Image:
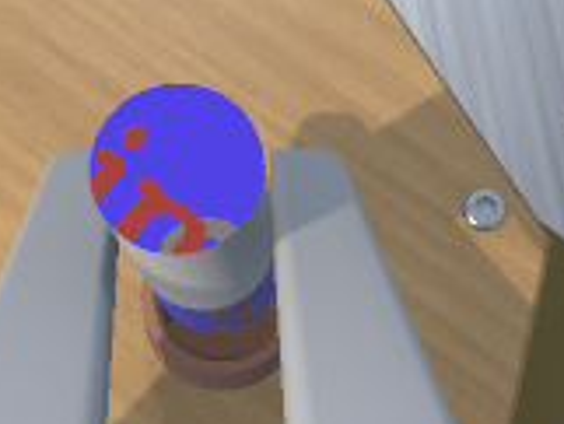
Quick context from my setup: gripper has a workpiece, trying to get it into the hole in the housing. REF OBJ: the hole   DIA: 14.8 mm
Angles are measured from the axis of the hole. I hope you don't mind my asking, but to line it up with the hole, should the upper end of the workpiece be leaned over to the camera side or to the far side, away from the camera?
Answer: Far side

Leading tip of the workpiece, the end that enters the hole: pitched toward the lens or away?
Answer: Away

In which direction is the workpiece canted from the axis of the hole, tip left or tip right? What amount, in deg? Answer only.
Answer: 3° right

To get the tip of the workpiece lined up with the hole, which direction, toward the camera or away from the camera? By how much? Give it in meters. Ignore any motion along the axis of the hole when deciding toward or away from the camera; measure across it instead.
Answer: 0.0005 m toward

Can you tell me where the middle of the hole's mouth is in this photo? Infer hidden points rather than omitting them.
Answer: (221, 294)

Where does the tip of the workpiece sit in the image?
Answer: (215, 268)

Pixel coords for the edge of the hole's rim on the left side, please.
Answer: (158, 295)

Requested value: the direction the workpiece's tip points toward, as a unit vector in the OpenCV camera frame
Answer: [0.08, 0.21, 0.97]

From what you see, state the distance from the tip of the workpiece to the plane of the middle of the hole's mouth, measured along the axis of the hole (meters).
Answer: 0.0089

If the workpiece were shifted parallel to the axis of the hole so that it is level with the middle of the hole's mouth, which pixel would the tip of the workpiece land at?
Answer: (216, 290)
